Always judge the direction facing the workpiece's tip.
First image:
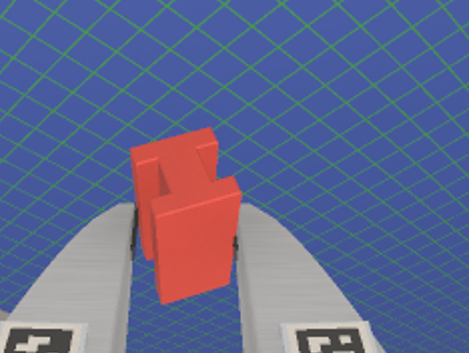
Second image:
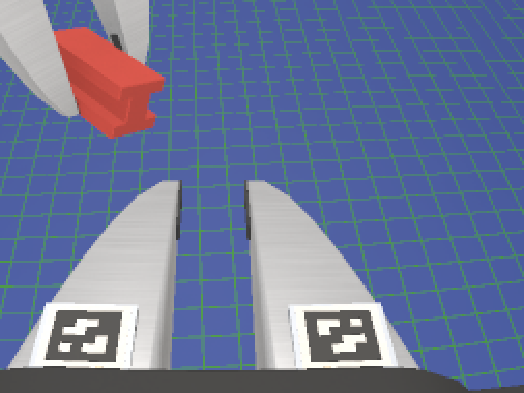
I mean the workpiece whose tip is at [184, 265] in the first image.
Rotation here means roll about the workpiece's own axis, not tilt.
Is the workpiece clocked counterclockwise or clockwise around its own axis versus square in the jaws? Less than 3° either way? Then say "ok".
Clockwise
